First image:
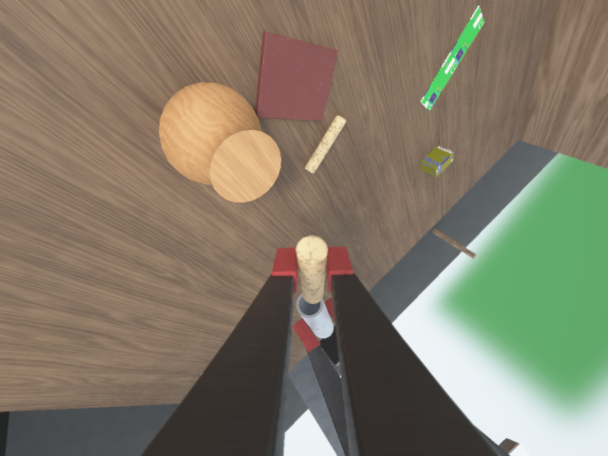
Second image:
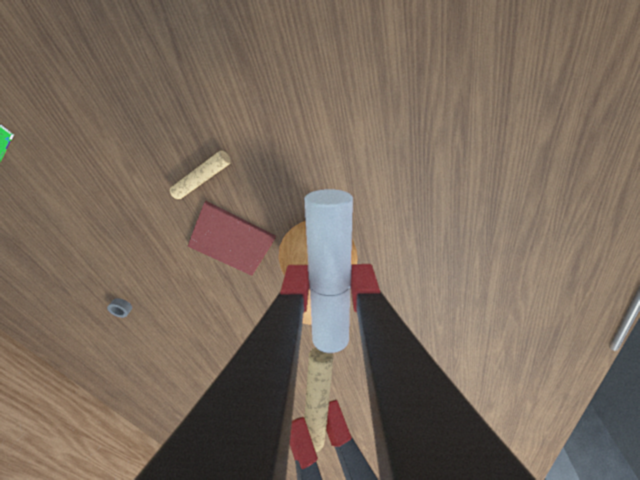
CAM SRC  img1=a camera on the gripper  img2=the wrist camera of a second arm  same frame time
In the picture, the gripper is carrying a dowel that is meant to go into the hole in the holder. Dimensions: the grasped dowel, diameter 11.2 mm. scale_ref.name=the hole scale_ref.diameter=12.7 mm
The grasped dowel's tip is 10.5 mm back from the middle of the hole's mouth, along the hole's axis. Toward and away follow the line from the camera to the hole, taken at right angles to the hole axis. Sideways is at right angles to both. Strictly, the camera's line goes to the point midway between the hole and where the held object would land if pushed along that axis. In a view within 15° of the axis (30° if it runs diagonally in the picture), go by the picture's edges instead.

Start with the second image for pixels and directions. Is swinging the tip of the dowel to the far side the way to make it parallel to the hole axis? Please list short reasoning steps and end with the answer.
Tip at (321, 354)
50 mm back along its center line: (314, 430)
If it were straight, that would be at (323, 419)
The difference has a component of 11.3 px to the near side
At about 1.98 px/mm, that's 11.3 / 1.98 = 5.7 mm
Its tail end leans asin(5.7 / 50) = 7° that way, so its tip points to the far side
Final answer: No
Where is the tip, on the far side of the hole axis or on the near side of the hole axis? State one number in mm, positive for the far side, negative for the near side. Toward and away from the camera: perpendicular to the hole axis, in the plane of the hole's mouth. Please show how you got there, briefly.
The second image: tip at (321, 354), hole at (330, 337)
The first image: tip at (312, 293), hole at (309, 304)
Let g be the gap along the axis, d the offset away from the second image's camera, and s the offset to the right in the second image
s ≈ -4.2 mm
In the second image it looks 7.0 mm out along the axis: 0.69 g - 0.73 d - 0.02 s = 7.0
In the first image it looks 3.8 mm out along the axis: 0.31 g + 0.95 d - 0.06 s = 3.8
Solving: g = 10.4 mm, d = 0.3 mm
Final answer: +0.3
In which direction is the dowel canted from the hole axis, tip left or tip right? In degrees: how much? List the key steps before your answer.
Tip at (321, 354)
50 mm back along its center line: (314, 430)
If it were straight, that would be at (323, 419)
The difference has a component of 9.3 px left
At about 1.91 px/mm, that's 9.3 / 1.91 = 4.9 mm
Its tail end leans asin(4.9 / 50) = 6° that way, so its tip points right
Final answer: Right, 6 degrees
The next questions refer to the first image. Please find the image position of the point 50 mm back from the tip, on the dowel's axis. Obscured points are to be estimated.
(311, 257)
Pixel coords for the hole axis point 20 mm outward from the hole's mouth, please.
(303, 293)
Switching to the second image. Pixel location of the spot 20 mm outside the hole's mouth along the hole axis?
(331, 369)
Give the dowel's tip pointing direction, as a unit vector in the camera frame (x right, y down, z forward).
[0.07, -0.93, -0.37]
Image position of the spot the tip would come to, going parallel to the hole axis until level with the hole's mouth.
(320, 337)
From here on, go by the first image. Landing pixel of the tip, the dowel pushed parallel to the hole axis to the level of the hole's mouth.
(315, 299)
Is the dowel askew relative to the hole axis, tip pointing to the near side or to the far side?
Far side
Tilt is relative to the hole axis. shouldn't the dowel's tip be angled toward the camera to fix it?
yes
